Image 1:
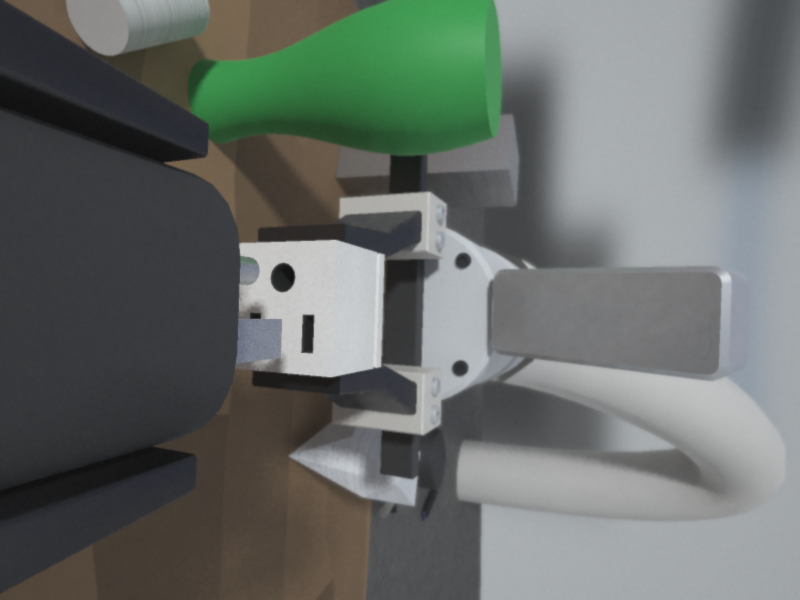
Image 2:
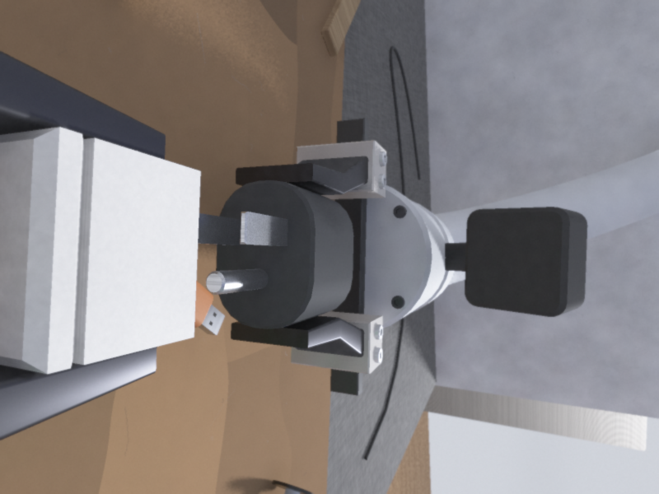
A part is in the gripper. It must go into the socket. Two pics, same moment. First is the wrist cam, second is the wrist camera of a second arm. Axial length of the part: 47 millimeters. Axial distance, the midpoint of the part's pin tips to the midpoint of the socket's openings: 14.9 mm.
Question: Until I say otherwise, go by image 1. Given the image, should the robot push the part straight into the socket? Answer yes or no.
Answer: No. Move the part 4 mm to the far side. Then slide it straight in.

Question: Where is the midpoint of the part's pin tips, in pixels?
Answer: [248, 305]

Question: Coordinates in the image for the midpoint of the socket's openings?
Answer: [281, 306]

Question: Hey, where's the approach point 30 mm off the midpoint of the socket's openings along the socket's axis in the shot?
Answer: [158, 301]

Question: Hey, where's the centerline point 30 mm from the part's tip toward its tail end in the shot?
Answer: [75, 301]

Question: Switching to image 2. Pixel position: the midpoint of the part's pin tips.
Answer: [214, 253]

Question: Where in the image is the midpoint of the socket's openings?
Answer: [140, 251]

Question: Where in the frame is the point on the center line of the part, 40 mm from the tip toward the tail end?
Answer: [301, 254]

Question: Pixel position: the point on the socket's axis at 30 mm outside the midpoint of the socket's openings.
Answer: [240, 254]

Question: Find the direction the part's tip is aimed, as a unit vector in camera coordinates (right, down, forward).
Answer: [-0.37, -0.03, -0.93]

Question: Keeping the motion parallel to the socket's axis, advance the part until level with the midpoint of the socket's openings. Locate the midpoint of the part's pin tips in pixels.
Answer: [158, 251]

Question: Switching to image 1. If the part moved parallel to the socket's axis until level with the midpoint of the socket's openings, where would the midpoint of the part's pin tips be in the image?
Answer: [298, 308]

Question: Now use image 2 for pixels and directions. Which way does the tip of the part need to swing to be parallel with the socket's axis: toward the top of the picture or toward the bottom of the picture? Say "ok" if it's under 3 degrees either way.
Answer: ok

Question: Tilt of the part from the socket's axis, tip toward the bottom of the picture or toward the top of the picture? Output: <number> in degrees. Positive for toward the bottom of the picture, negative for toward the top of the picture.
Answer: 1
